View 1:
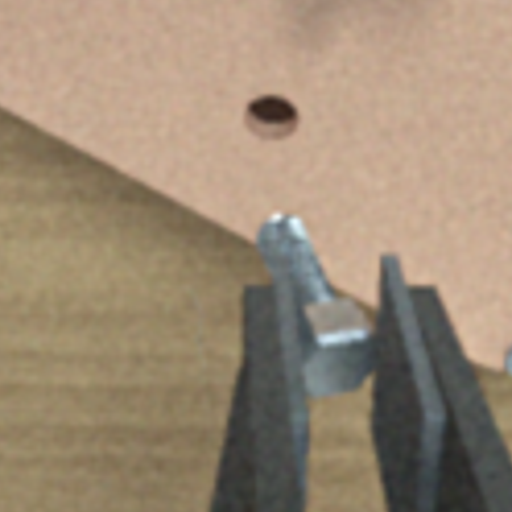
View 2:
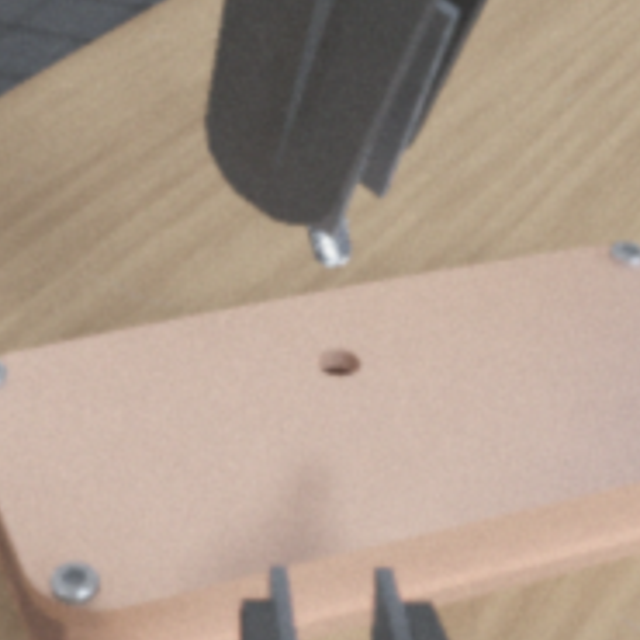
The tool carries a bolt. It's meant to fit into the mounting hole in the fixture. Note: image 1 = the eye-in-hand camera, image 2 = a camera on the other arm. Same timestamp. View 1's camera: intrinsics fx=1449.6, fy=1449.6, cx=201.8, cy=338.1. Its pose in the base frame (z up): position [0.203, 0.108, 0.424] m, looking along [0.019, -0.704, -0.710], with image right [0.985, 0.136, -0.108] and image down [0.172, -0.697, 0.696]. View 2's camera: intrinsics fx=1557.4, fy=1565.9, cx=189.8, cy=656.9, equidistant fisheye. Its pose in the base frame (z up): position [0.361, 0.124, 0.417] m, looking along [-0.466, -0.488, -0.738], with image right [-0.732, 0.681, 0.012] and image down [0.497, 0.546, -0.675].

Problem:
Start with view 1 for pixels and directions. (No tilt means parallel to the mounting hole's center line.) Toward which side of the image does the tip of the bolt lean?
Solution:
Left

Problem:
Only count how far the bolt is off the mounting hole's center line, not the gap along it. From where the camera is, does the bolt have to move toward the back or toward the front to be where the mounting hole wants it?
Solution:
front
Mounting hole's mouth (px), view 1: (271, 118)
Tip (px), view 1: (279, 233)
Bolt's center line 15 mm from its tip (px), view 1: (317, 319)
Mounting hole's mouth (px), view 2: (338, 362)
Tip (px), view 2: (332, 252)
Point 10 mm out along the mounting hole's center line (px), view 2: (343, 309)
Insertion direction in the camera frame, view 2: [-0.01, 0.67, 0.74]
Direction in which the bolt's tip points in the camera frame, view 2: [0.21, 0.44, 0.87]
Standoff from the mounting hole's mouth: 21 mm
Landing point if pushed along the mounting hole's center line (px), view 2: (323, 367)
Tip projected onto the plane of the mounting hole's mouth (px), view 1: (290, 126)
